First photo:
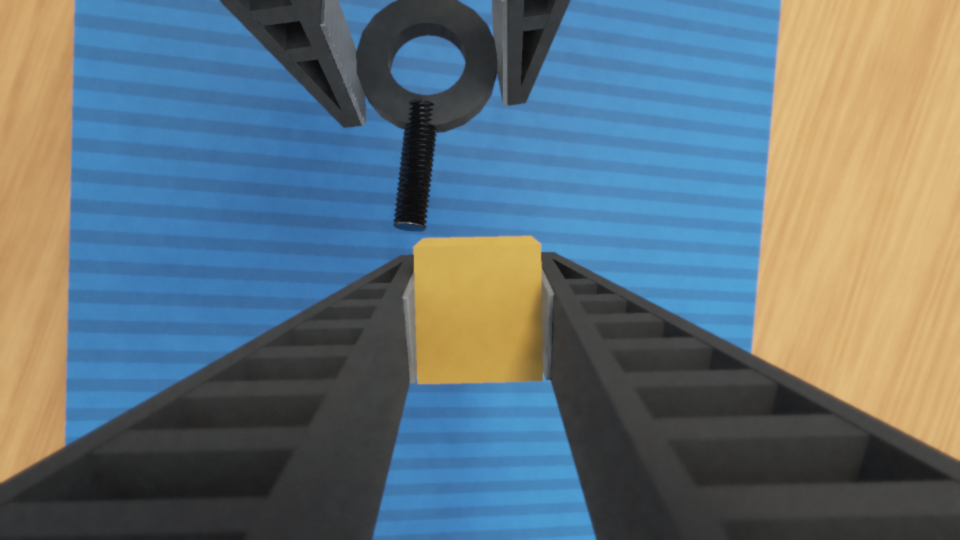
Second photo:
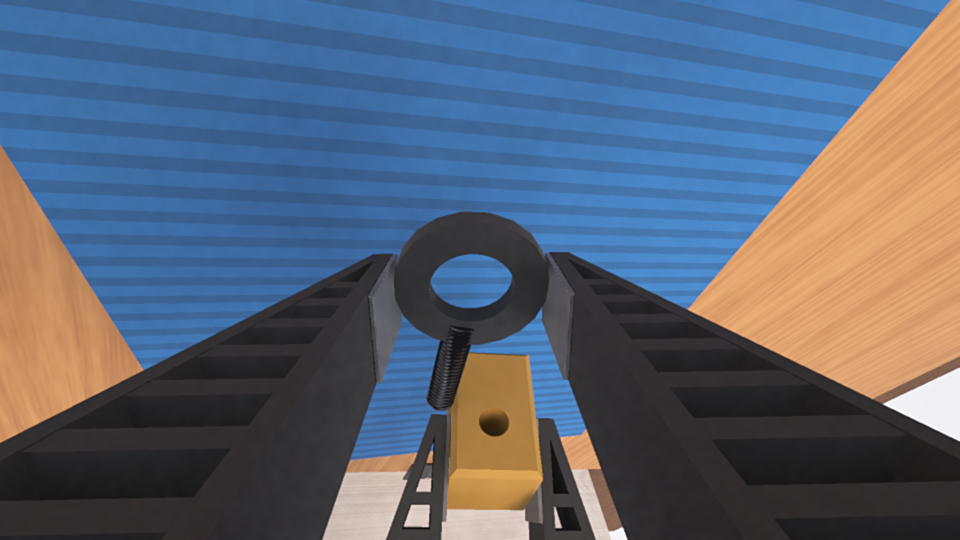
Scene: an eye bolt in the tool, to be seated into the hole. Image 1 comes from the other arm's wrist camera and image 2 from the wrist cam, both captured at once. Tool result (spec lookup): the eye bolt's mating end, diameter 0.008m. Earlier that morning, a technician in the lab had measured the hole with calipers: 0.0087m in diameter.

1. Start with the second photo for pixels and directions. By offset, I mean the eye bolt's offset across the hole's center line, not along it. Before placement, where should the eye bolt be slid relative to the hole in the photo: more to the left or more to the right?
It should be slid more to the right.

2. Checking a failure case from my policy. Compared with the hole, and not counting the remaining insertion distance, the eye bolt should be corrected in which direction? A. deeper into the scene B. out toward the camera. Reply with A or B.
B

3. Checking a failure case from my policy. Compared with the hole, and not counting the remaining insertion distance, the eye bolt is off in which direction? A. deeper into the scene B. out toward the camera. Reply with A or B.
A

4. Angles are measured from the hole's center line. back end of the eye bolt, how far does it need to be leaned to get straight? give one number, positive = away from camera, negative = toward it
-11.4°

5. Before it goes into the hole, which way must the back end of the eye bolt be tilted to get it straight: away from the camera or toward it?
The back end must be tilted 11.4° toward the camera.

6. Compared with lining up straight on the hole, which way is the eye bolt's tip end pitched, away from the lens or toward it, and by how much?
Toward the lens, 11.4°

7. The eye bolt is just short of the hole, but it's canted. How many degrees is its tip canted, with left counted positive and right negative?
+4.1°

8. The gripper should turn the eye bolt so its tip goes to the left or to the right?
So the tip goes to the right.

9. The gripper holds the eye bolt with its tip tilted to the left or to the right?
The tip is tilted to the left.
